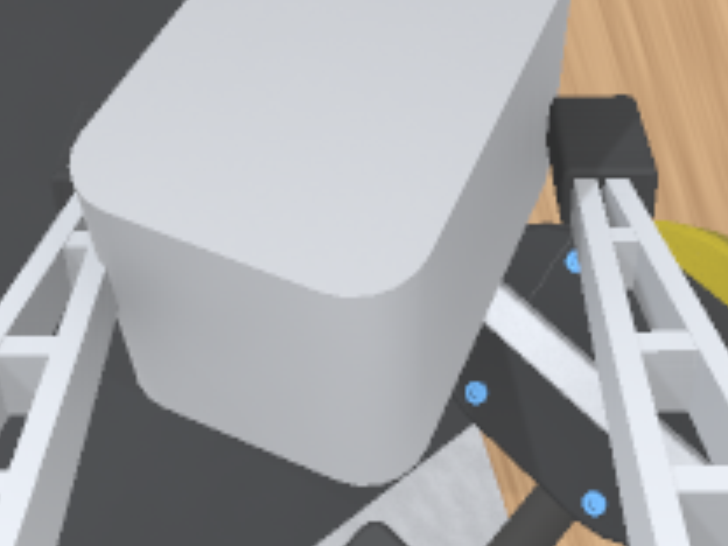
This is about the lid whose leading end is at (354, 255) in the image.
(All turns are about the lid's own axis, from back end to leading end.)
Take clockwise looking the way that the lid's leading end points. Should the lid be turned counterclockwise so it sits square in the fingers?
Yes
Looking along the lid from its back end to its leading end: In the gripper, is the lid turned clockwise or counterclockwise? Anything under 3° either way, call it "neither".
Clockwise
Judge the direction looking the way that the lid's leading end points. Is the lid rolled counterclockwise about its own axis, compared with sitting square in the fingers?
No
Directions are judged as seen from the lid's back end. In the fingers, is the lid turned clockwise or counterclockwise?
Clockwise
